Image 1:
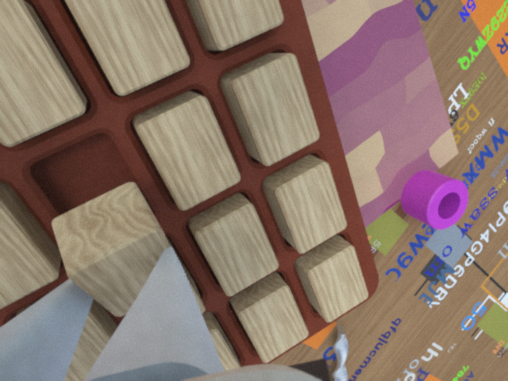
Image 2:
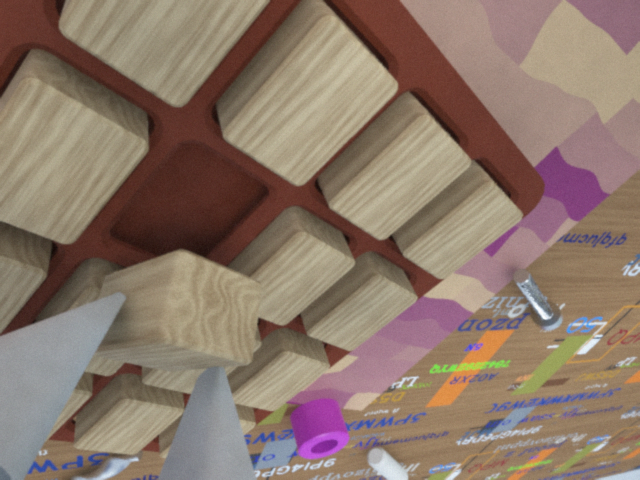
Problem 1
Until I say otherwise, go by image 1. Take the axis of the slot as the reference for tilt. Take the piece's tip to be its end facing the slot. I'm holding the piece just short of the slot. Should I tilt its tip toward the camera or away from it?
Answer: Away from the camera.

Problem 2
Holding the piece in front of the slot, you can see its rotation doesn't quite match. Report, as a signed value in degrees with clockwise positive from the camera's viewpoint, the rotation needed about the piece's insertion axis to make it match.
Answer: -2.2 degrees

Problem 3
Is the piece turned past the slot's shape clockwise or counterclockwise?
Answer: clockwise

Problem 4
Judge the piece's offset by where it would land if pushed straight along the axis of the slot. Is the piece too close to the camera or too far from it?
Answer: Too far

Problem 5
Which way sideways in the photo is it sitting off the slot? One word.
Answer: right

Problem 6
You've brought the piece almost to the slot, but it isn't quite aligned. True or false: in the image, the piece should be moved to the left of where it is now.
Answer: True

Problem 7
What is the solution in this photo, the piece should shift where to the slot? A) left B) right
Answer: A

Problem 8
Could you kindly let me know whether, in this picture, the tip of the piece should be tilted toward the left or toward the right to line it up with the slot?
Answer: The tip should be tilted toward the right.

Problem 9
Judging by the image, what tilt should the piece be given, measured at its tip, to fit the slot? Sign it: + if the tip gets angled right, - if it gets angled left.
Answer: 14.3°
